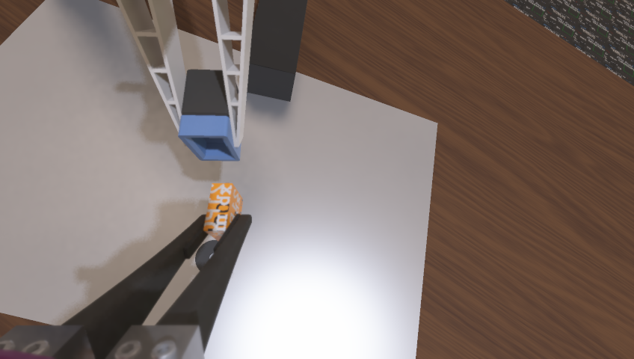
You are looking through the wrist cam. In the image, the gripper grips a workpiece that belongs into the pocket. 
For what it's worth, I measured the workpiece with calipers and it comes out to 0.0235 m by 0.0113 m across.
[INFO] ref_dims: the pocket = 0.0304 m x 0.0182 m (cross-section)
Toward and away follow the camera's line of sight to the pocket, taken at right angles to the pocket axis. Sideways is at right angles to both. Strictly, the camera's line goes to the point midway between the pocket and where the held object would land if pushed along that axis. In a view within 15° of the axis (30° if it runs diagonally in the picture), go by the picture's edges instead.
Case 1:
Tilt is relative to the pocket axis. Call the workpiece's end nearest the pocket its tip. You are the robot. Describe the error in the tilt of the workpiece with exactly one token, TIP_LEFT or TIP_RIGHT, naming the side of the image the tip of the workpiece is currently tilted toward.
TIP_RIGHT
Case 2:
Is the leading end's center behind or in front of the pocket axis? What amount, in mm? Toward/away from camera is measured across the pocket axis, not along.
in front, 11.4 mm
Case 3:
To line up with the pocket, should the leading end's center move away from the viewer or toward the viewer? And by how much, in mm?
away, 11.4 mm
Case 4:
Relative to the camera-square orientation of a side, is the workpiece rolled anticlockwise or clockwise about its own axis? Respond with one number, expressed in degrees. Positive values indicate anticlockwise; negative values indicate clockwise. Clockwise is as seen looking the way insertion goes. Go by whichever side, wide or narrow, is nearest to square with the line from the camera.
20
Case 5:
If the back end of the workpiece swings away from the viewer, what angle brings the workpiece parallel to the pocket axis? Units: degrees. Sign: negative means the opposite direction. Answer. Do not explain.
8
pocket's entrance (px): (212, 149)
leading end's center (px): (228, 191)
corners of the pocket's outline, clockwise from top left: (188, 139), (220, 139), (232, 158), (205, 158)
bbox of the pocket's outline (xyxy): [188, 139, 232, 158]
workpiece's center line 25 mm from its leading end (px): (222, 232)
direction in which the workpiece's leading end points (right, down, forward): [0.00, -0.90, 0.43]
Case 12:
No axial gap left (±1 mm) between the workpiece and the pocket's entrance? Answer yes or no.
no
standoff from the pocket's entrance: 29.7 mm
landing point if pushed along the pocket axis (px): (232, 144)
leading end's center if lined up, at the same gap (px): (207, 194)
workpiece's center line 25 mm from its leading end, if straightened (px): (225, 233)
